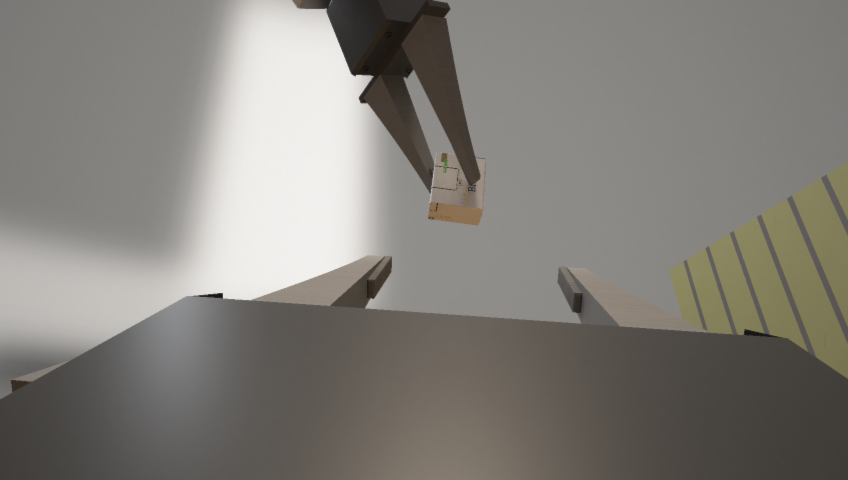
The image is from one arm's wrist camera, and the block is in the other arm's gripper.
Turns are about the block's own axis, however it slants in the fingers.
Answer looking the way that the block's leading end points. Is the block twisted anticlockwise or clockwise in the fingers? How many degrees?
27° clockwise

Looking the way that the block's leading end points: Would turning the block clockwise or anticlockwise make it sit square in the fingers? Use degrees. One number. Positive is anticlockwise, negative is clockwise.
27

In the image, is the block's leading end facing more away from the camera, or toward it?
toward

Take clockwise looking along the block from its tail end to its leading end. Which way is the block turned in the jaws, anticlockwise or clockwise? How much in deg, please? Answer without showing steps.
27° clockwise

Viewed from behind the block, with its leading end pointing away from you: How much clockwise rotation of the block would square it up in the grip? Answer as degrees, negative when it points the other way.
-27
